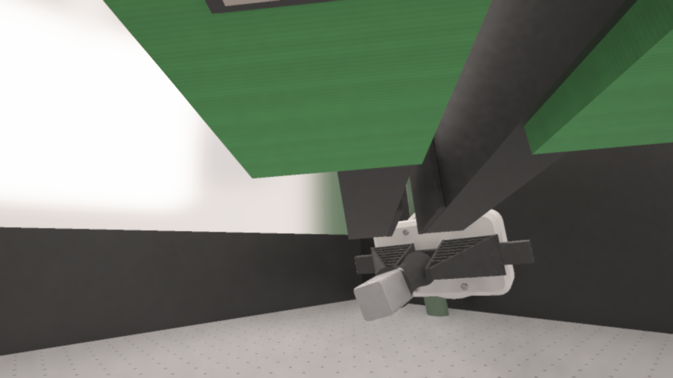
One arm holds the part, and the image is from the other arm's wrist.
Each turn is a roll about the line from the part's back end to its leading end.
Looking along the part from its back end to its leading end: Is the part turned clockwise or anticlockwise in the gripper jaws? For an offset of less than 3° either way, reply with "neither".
clockwise
